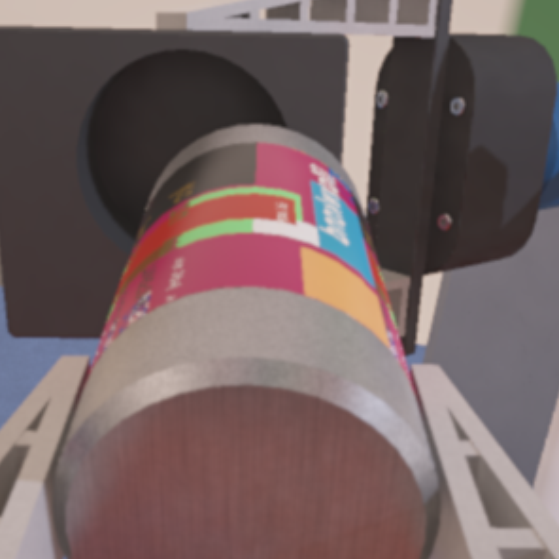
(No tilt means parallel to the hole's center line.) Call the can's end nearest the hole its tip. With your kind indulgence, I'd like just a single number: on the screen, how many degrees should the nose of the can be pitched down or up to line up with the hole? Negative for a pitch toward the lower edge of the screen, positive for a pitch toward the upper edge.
-9°
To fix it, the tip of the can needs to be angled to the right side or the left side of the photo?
It needs to be angled to the left side.
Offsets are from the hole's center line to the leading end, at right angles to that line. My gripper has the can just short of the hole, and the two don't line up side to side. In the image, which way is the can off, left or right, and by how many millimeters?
Right, 15.0 mm
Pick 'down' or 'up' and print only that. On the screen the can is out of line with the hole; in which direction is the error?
down
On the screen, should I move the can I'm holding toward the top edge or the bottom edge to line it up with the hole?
top
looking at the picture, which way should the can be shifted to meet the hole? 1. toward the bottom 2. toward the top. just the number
2
